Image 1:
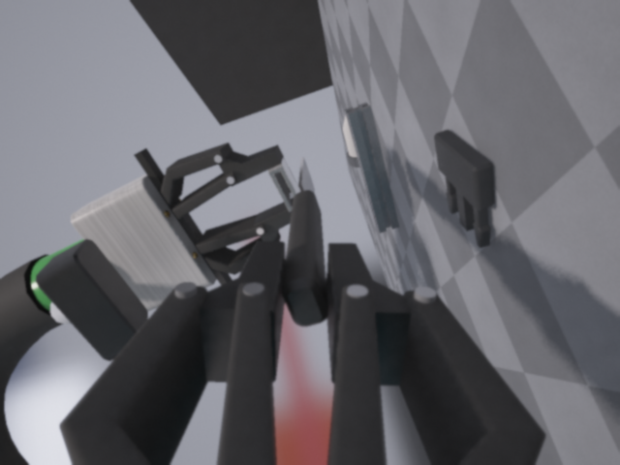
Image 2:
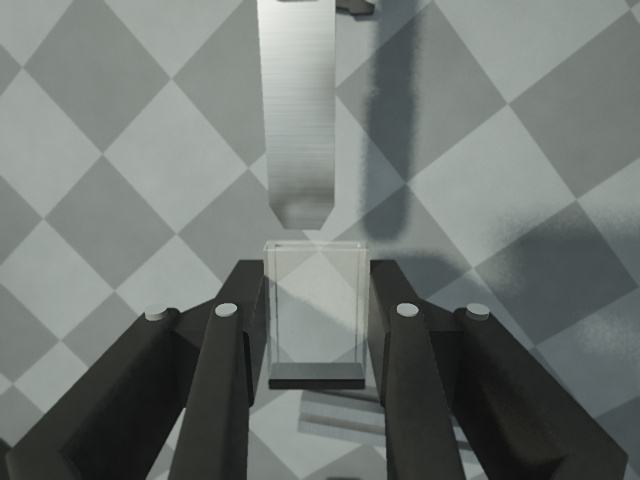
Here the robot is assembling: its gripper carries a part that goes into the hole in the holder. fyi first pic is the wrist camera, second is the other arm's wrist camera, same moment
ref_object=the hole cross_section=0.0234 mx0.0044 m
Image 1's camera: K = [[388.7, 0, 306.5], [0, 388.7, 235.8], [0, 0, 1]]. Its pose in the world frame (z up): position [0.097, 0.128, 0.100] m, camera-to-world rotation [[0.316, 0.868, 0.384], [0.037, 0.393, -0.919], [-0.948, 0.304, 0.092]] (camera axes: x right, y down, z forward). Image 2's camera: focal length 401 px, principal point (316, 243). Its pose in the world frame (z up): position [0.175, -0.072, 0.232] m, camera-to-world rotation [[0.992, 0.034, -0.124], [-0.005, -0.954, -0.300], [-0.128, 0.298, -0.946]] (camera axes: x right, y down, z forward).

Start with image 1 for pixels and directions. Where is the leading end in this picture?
(308, 170)
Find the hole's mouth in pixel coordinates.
(285, 189)
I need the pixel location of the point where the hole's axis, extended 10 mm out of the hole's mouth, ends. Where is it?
(286, 194)
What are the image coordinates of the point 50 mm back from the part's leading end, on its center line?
(307, 195)
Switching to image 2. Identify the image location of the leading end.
(302, 229)
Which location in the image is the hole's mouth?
(316, 244)
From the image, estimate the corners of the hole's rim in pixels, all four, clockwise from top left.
(275, 242), (358, 242), (359, 246), (274, 246)
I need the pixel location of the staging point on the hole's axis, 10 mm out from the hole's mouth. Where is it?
(316, 209)
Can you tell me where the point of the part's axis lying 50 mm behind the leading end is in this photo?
(298, 58)
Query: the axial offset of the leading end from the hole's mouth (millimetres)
0 mm
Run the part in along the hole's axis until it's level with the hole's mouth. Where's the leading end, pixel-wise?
(302, 229)
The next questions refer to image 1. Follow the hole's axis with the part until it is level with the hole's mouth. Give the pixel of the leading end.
(308, 170)
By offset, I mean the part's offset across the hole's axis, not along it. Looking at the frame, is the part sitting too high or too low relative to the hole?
Too high
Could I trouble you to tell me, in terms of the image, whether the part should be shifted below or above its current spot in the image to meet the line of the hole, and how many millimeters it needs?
Below, 12 mm
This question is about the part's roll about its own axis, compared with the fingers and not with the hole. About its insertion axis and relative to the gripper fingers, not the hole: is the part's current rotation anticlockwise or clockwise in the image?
anticlockwise
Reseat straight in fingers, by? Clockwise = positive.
+19.9°
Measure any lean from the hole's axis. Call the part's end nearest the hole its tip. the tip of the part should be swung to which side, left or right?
left
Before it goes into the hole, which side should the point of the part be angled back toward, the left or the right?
It should be angled back toward the left.
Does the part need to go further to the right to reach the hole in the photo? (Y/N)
N
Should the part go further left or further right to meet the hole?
left
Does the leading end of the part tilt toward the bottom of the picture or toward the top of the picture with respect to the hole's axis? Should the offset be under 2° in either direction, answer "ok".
ok
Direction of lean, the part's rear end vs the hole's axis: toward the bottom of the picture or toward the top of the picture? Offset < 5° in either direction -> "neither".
neither
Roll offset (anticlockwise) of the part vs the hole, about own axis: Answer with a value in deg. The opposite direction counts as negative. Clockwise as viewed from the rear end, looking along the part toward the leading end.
-7.0
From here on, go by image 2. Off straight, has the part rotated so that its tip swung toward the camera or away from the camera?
Away from the camera
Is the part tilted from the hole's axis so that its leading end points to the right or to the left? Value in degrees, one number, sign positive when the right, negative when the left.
+0.8
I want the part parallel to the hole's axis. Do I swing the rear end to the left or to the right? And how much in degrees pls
right, 0.8°
